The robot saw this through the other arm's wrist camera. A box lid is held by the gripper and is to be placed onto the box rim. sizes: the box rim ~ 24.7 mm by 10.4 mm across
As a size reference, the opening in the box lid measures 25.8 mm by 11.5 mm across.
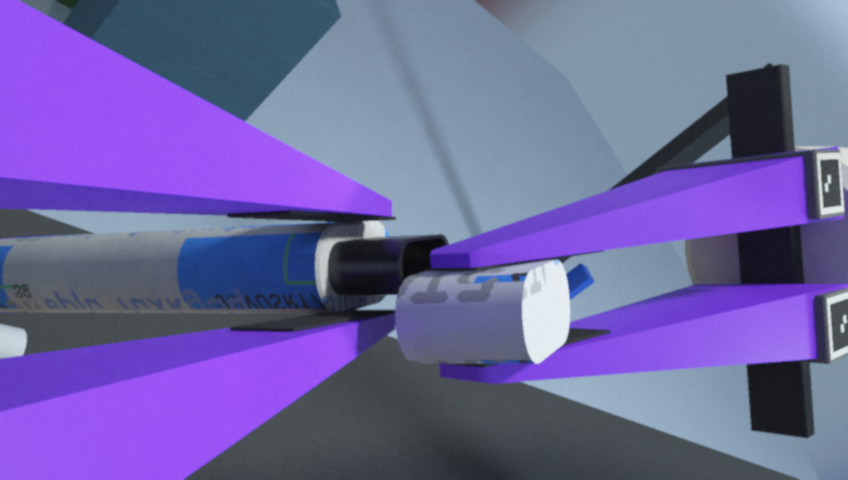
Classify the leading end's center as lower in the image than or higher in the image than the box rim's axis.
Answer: lower
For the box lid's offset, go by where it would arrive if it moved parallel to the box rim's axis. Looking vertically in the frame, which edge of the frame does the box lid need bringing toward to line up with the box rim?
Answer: The top edge
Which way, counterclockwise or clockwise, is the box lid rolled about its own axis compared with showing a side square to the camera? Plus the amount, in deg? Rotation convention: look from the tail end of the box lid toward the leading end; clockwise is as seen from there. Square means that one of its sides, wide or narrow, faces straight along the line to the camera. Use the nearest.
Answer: 8.6 deg counterclockwise
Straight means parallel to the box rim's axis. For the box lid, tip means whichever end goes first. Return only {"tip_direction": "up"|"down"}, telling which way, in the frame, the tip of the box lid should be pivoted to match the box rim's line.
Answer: {"tip_direction": "up"}
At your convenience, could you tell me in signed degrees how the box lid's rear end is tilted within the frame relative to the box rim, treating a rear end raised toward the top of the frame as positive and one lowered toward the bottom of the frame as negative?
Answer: +1.8°
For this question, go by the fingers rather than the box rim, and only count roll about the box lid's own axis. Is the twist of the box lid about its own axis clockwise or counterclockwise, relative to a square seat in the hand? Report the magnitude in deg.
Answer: 1.4 deg counterclockwise
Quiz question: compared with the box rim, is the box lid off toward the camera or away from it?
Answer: Toward it
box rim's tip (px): [426, 263]
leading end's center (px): [430, 312]
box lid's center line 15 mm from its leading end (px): [506, 310]
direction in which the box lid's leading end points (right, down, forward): [-0.91, 0.06, 0.42]
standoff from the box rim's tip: 2.0 mm
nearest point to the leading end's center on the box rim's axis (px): [436, 263]
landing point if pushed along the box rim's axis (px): [420, 312]
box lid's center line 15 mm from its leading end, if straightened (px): [507, 312]
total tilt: 1.8 deg
